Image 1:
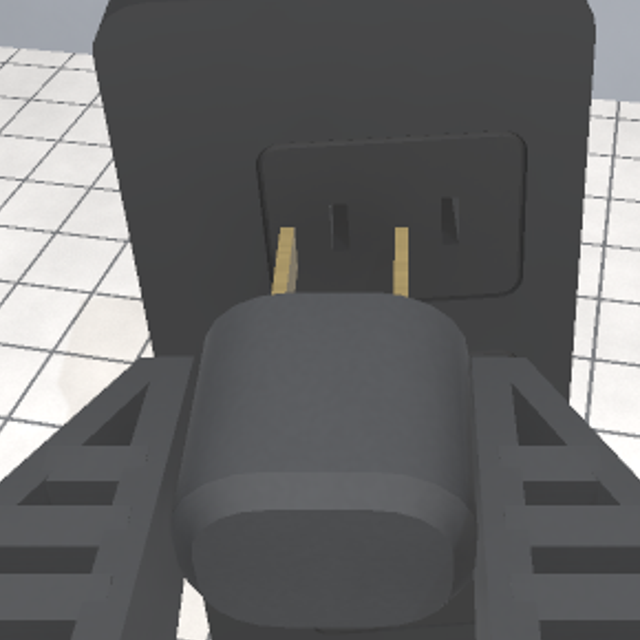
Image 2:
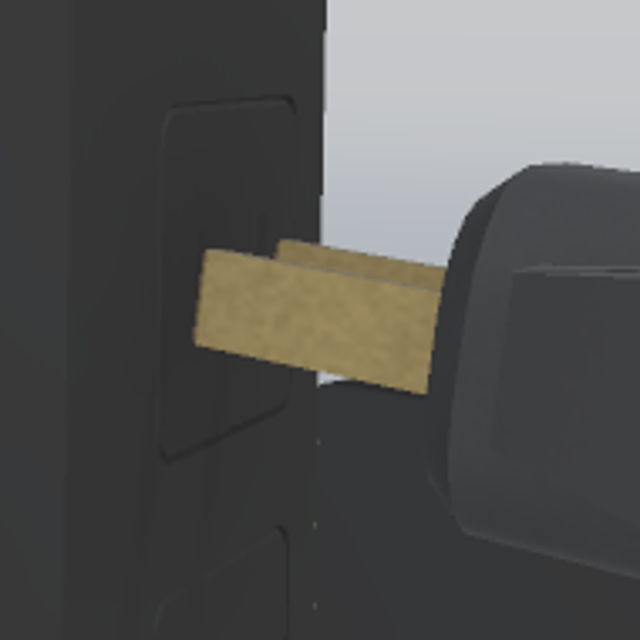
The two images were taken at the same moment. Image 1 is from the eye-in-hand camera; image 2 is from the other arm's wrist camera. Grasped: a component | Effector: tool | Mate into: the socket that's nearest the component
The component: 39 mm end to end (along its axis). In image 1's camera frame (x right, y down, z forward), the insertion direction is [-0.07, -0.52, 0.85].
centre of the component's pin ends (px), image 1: (345, 244)
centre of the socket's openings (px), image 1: (395, 224)
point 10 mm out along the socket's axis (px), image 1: (400, 282)
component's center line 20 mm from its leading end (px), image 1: (336, 389)
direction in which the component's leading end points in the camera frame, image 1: [0.00, -0.61, 0.79]
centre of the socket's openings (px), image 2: (232, 268)
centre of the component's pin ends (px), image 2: (238, 289)
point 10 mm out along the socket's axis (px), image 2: (383, 280)
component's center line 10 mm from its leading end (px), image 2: (391, 319)
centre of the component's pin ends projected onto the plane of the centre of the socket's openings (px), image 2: (205, 286)
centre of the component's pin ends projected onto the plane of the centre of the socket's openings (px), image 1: (345, 232)

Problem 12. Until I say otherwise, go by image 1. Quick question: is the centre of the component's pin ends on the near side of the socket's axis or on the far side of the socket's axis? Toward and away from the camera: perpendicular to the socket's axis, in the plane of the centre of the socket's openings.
far side

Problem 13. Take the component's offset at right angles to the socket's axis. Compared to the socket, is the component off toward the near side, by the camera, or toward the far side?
Toward the far side, 0.7 mm.

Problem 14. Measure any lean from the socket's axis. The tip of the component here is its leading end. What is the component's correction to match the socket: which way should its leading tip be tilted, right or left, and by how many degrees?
Left, 3.9 degrees

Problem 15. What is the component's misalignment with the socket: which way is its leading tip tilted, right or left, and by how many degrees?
Right, 3.9 degrees

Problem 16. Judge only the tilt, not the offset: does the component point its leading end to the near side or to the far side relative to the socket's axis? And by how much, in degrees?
5.7° to the near side

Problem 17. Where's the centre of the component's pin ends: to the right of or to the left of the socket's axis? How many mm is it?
5.7 mm left
